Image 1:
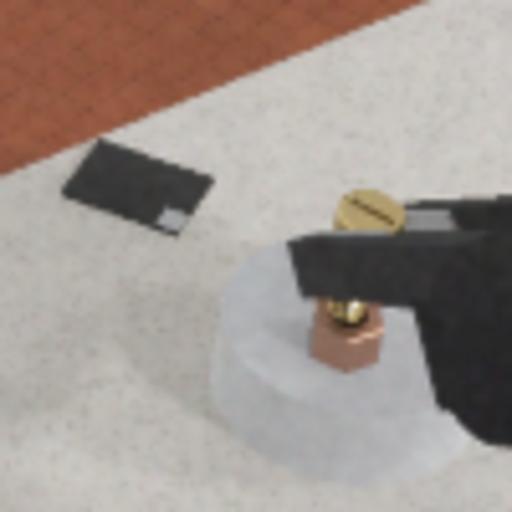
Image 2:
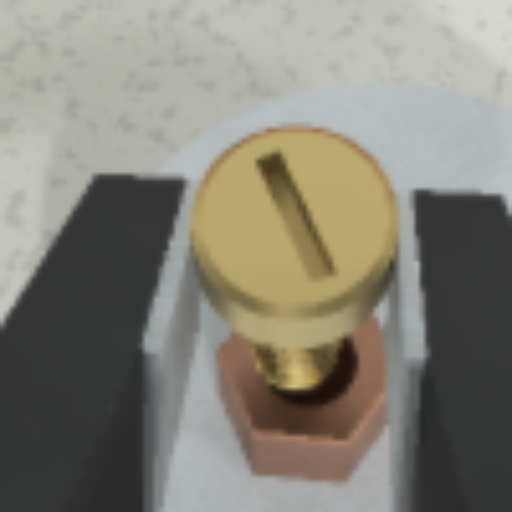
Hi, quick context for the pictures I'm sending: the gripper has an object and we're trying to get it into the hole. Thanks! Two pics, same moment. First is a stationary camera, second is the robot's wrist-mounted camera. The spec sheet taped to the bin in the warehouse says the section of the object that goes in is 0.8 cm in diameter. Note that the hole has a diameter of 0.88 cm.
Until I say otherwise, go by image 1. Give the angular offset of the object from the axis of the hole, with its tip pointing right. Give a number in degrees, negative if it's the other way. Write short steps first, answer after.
Tip at [345, 308]
30 mm back along its center line: [371, 215]
If it were straight, that would be at [364, 205]
The difference has a component of 9.0 px right
At about 4.69 px/mm, that's 9.0 / 4.69 = 1.9 mm
Its top leans asin(1.9 / 30) = 4° that way, so its tip points left
=> -4
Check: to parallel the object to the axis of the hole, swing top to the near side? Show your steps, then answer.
If it were straight, the object would be seen about 49° from end-on
It's seen about 44° from end-on
Its top leans 49 - 44 = 5° to the near side, so its tip points to the far side
=> No
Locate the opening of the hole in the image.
[349, 314]
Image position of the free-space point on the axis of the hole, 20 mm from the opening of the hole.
[362, 247]
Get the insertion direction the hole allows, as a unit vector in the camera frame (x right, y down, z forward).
[-0.05, 0.79, 0.61]
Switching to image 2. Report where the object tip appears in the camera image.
[295, 347]
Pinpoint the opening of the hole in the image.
[309, 360]
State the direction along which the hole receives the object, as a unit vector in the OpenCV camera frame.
[-0.05, 0.59, 0.81]
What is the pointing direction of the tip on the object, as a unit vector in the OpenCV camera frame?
[-0.04, 0.50, 0.87]
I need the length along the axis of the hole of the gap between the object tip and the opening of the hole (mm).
2.2 mm
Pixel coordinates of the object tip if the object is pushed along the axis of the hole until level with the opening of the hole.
[295, 357]
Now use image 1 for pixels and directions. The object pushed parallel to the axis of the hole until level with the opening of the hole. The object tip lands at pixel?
[344, 315]
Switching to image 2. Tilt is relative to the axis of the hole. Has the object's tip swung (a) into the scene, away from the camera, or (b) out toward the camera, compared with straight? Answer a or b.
a
